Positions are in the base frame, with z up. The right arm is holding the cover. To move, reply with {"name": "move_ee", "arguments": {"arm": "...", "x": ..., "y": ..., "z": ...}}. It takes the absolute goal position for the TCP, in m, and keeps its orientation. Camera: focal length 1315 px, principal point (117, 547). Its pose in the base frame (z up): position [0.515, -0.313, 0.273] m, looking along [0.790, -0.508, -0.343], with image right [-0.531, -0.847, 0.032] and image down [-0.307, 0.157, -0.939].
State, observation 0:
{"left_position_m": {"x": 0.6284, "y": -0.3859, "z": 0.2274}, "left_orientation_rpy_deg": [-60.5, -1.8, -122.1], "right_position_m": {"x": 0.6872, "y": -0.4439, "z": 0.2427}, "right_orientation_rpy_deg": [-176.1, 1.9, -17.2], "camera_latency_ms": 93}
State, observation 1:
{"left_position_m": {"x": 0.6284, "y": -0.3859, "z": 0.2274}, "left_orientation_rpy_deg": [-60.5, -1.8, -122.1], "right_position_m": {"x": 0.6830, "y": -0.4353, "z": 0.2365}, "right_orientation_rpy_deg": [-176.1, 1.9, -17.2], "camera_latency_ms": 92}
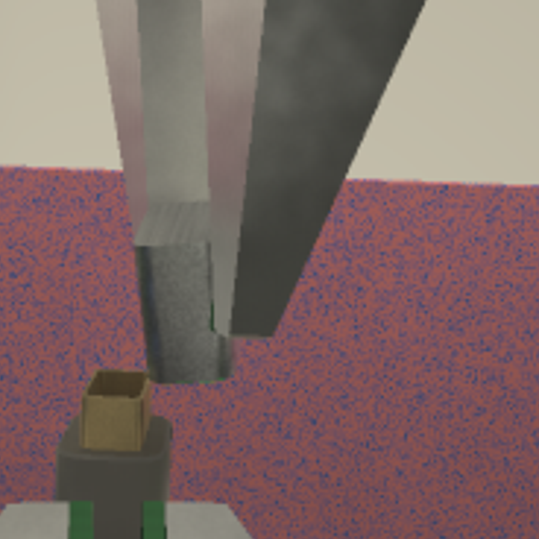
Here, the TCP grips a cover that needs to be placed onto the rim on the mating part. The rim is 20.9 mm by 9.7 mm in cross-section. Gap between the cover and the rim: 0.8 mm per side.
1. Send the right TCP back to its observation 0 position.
{"name": "move_ee", "arguments": {"arm": "right", "x": 0.6872, "y": -0.4439, "z": 0.2427}}
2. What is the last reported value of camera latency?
92 ms
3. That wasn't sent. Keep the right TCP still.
{"name": "move_ee", "arguments": {"arm": "right", "x": 0.6830, "y": -0.4353, "z": 0.2365}}
